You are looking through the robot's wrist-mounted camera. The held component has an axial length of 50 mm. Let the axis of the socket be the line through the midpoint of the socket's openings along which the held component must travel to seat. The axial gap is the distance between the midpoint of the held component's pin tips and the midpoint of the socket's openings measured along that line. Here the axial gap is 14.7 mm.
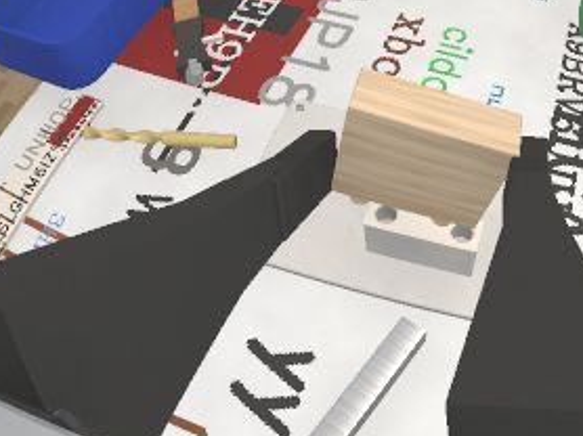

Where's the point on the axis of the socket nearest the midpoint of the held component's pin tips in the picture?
x=425, y=199
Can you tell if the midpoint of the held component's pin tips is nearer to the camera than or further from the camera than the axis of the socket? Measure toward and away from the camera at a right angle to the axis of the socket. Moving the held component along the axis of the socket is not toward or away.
Nearer
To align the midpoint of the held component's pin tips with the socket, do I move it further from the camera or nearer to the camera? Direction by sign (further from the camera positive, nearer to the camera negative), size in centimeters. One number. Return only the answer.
0.35
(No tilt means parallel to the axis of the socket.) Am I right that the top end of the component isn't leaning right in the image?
No
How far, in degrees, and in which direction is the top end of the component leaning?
11° to the right
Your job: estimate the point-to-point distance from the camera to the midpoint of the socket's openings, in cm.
20.9 cm
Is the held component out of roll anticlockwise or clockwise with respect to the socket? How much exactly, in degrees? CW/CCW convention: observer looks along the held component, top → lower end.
6° anticlockwise
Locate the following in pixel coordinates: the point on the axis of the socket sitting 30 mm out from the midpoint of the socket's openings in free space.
x=427, y=172
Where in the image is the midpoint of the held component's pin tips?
x=400, y=207
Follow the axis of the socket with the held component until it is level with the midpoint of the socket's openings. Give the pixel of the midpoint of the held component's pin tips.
x=400, y=230
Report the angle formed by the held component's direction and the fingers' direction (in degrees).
60
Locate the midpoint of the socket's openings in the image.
x=423, y=222
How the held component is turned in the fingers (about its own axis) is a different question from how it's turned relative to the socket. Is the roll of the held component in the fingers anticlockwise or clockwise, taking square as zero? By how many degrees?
0°
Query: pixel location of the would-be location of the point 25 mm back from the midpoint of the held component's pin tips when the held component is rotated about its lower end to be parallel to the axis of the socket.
x=401, y=161
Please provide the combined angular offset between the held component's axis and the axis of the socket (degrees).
11
